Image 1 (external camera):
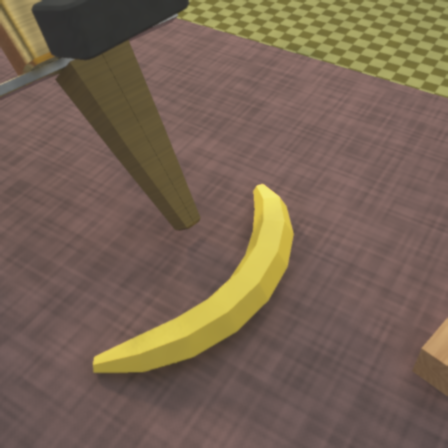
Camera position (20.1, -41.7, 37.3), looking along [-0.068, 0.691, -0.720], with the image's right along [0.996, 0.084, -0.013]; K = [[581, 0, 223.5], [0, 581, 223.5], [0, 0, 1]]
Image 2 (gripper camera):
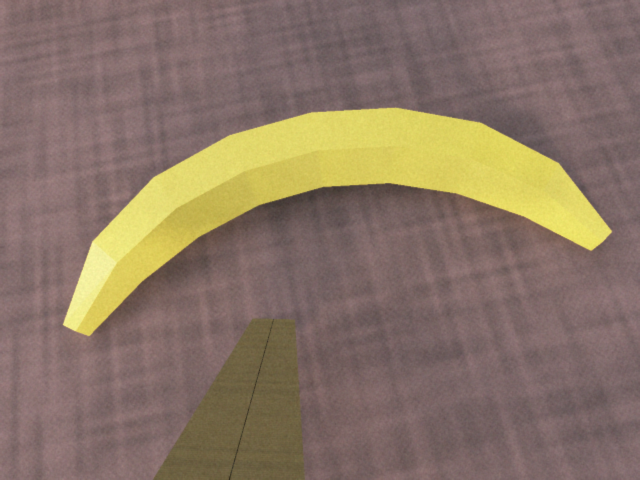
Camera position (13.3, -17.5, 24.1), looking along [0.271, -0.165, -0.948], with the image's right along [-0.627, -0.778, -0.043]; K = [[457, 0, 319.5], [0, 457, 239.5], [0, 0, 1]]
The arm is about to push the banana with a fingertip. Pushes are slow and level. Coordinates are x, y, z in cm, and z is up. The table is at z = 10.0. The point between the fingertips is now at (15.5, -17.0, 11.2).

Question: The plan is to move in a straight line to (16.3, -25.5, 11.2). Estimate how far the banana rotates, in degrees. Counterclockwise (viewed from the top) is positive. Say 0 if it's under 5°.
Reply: 13
